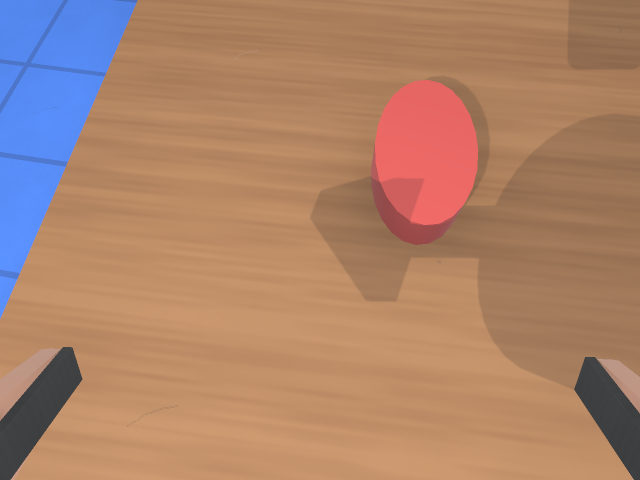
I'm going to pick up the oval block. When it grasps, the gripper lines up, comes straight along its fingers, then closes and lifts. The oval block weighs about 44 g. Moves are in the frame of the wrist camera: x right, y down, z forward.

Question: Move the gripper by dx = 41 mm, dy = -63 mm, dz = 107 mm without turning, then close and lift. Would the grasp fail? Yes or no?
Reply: No
